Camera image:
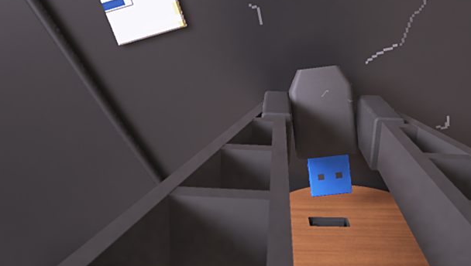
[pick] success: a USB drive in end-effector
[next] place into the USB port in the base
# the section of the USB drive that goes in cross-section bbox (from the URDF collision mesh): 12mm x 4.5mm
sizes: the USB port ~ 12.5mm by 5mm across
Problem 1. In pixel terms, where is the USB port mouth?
x=328, y=221

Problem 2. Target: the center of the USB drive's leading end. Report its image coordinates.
x=331, y=193

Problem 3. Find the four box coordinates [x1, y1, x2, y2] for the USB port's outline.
[308, 216, 350, 226]

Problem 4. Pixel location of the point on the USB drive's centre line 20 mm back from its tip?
x=324, y=127

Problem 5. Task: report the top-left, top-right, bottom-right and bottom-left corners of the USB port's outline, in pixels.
x=308, y=216, x=347, y=217, x=350, y=226, x=309, y=226

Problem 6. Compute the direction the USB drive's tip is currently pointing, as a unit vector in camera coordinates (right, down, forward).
[0.12, 0.99, 0.07]

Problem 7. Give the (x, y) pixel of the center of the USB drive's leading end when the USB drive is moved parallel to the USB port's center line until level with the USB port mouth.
x=328, y=221

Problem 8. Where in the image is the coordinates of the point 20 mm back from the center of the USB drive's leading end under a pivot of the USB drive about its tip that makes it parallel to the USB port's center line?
x=336, y=132

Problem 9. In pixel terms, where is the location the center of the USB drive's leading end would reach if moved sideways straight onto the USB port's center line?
x=331, y=192

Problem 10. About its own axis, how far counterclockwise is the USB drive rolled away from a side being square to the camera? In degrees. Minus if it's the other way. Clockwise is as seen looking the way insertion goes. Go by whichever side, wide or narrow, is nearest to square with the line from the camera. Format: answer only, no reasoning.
4

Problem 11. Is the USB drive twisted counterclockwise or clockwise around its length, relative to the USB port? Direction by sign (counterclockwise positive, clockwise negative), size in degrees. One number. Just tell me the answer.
-2

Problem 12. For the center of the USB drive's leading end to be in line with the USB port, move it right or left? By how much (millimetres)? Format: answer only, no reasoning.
0 mm

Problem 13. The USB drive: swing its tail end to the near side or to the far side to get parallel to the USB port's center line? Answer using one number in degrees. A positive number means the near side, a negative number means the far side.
15

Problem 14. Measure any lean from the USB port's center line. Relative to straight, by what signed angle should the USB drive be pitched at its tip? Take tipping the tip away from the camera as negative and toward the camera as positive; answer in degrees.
-15°

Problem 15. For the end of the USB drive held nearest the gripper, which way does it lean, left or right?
left
